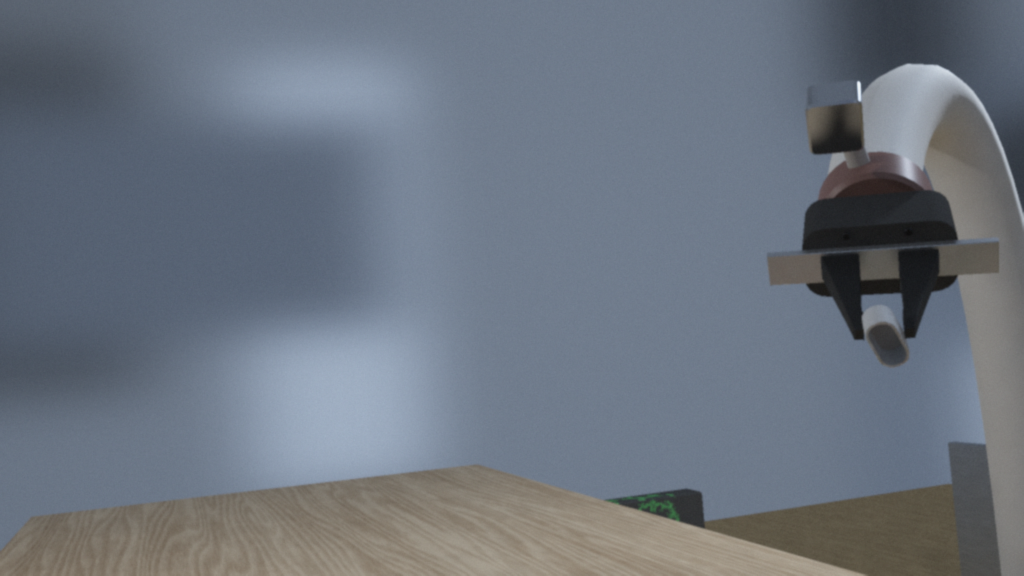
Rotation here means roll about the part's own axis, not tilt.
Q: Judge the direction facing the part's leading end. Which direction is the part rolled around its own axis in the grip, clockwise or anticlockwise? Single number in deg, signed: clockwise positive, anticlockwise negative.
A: -22
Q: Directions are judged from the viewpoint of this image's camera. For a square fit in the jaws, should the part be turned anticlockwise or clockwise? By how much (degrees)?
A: 22° clockwise
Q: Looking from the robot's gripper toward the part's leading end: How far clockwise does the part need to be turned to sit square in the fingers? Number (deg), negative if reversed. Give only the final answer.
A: -22
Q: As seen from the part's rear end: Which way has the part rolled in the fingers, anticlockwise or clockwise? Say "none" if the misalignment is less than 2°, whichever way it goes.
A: clockwise
